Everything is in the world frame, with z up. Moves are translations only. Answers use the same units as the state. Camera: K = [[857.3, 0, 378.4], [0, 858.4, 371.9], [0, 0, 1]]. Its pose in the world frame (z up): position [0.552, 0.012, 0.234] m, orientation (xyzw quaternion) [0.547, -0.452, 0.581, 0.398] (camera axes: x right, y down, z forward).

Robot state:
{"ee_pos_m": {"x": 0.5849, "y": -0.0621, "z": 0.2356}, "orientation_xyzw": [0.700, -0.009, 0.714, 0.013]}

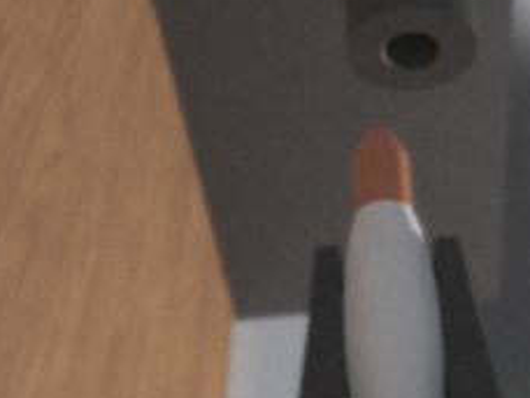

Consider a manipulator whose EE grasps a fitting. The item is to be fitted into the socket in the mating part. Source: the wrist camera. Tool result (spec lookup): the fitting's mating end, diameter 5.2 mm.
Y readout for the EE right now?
-0.0621 m

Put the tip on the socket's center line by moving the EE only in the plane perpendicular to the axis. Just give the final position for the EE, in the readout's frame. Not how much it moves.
{"x": 0.5847, "y": -0.0600, "z": 0.2391}

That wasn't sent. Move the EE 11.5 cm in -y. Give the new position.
{"x": 0.5849, "y": -0.1771, "z": 0.2356}
